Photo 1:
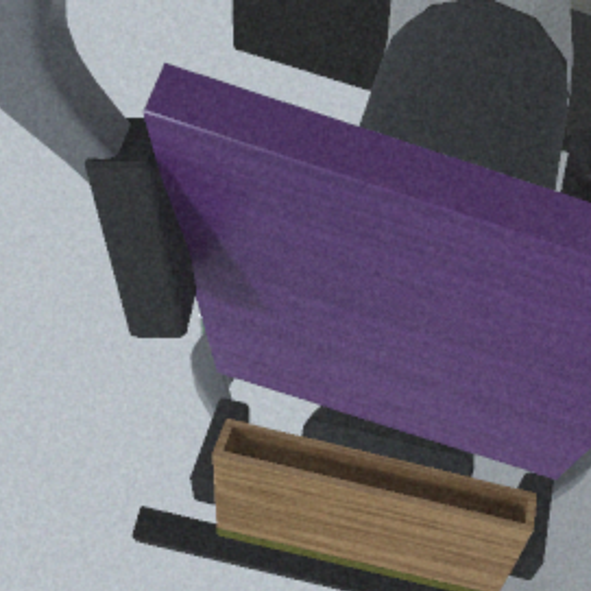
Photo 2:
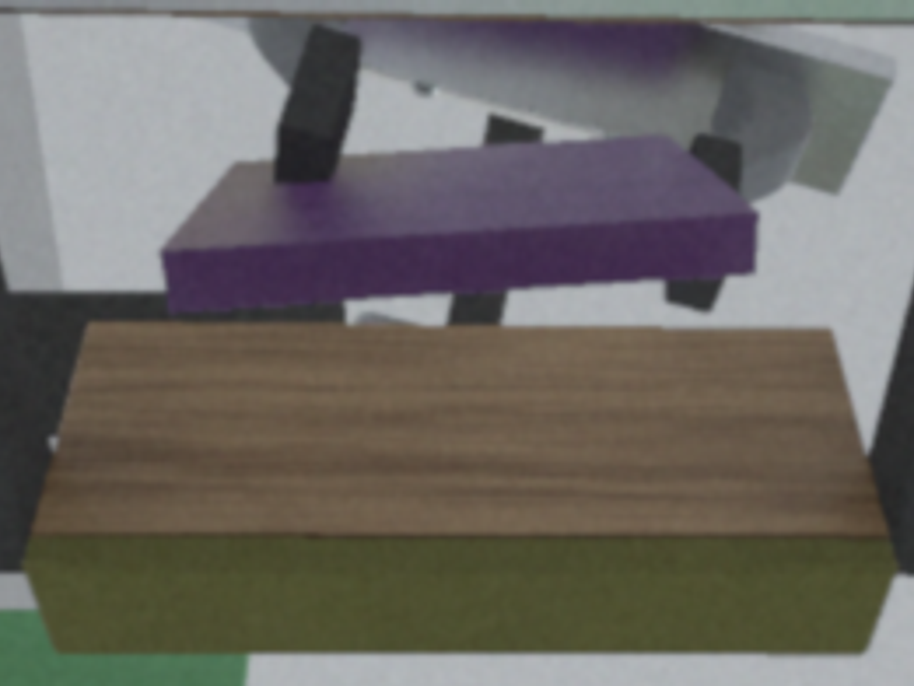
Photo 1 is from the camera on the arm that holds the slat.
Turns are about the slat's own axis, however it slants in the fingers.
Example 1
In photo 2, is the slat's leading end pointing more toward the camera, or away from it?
toward

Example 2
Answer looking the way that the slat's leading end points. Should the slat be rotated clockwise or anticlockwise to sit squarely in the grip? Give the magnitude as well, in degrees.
17° anticlockwise
